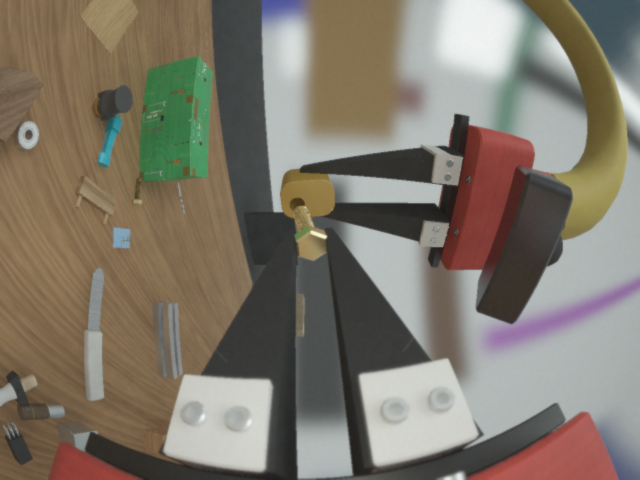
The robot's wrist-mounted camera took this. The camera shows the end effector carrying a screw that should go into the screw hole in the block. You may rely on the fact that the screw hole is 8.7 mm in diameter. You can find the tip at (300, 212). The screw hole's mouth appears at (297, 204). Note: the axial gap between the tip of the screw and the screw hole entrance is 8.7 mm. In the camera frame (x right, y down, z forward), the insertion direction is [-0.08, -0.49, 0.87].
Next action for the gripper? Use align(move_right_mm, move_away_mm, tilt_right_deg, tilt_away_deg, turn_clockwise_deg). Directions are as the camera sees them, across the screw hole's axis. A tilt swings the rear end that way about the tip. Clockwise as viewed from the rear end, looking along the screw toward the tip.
align(-1.7, -0.8, -6, 1, 0)
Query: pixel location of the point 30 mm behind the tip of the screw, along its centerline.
(310, 240)
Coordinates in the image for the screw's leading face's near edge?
(300, 205)
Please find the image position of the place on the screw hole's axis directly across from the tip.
(297, 211)
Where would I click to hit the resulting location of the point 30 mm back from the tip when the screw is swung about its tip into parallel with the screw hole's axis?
(302, 241)
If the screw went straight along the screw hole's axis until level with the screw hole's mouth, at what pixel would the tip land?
(300, 206)
